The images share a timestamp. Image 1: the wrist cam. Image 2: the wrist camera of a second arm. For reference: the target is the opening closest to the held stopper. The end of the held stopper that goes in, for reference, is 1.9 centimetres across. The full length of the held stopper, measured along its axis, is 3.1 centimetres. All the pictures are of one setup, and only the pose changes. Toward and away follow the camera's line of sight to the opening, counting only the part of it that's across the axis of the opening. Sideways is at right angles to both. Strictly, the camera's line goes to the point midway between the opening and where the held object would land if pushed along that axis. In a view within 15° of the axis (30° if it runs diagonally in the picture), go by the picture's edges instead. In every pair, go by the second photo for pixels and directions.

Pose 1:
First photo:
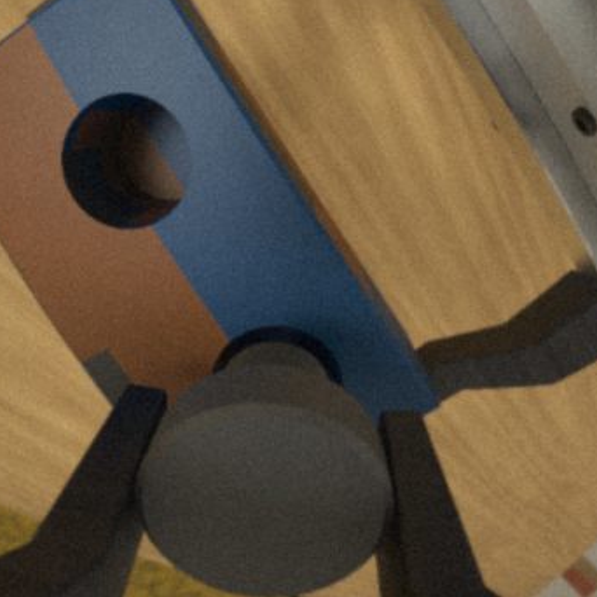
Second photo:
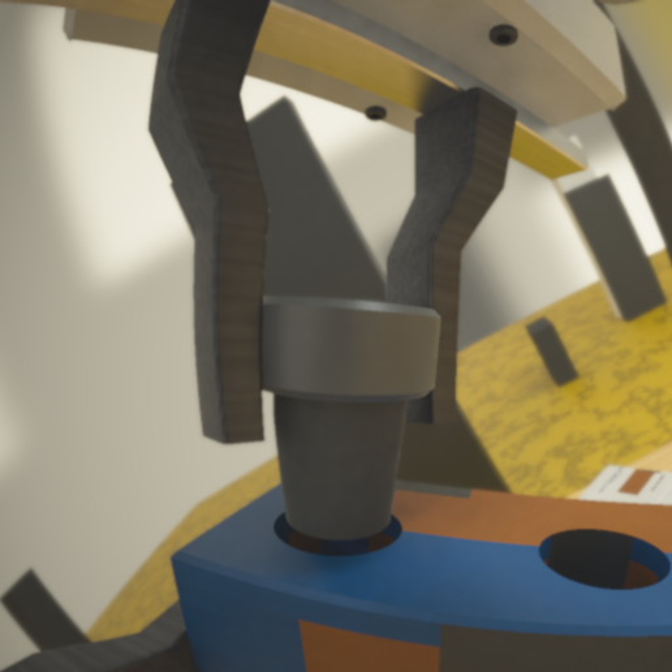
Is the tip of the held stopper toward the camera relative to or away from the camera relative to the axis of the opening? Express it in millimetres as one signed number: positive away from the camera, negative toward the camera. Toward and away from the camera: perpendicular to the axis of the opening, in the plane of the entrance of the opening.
0.3

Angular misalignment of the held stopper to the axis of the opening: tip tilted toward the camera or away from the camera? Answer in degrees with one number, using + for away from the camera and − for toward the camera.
0.4
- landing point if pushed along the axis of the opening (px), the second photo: (338, 524)

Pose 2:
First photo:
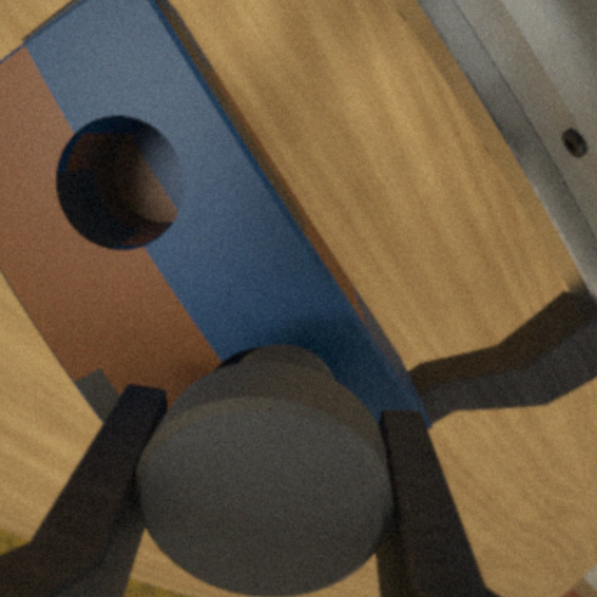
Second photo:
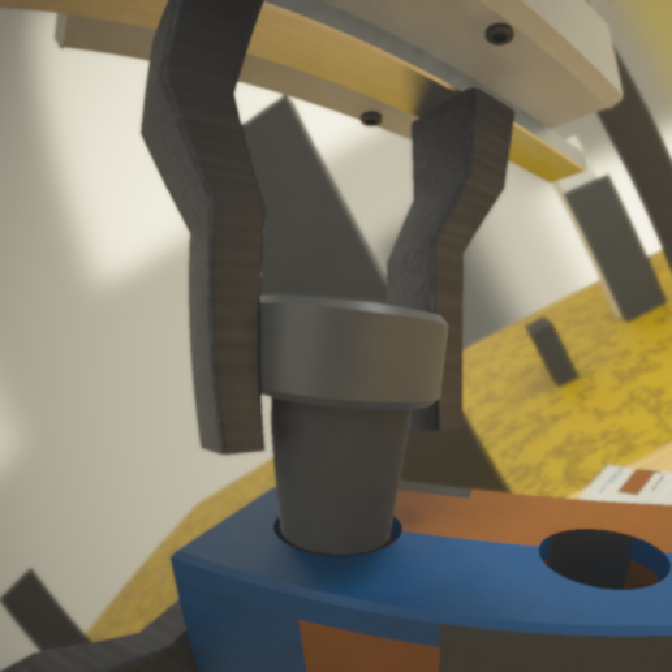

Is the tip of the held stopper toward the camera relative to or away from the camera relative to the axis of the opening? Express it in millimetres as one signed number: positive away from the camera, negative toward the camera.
-3.3

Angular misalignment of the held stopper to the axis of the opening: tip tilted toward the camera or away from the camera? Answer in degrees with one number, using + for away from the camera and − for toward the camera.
-1.7
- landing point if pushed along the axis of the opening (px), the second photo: (335, 534)
